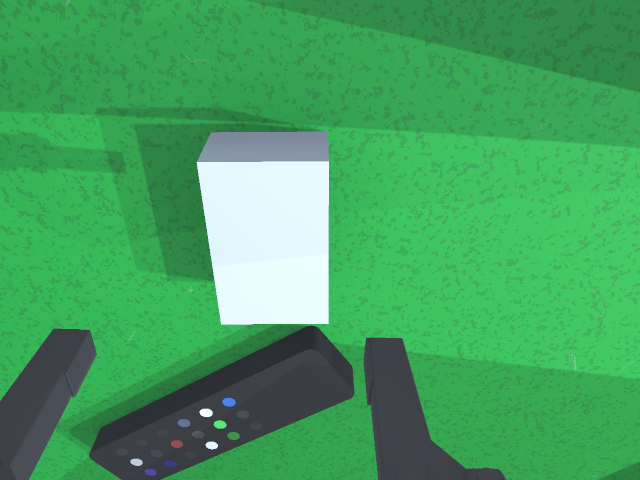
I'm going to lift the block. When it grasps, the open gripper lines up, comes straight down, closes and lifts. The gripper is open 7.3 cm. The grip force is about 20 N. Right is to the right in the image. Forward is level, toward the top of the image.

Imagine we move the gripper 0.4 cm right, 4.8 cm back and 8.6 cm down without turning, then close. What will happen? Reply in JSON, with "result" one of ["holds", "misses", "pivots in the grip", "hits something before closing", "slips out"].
{"result": "holds"}
